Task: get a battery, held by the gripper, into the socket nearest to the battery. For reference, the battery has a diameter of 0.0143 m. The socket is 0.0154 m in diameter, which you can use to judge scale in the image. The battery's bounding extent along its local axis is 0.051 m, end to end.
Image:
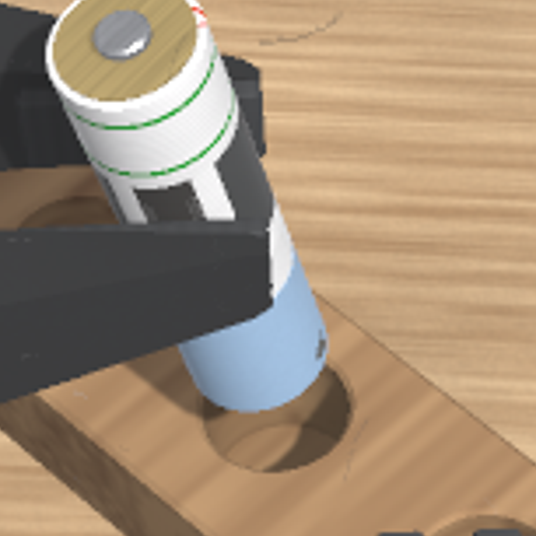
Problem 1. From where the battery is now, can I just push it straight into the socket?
No. Tilt the battery's back end 8.7° right and 2.1° away from the camera, pivoting on its lower end. Shift the battery 1 mm right and 1 mm away from the camera. Then guide it straight in.
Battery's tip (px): [259, 353]
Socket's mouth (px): [275, 406]
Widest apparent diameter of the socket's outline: 149 px
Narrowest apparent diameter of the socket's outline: 120 px
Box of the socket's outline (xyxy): [201, 346, 348, 467]
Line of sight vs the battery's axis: 35.6°
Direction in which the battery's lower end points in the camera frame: [0.15, 0.47, 0.87]
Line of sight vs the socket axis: 35.7°
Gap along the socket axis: 10 mm
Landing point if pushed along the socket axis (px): [267, 412]
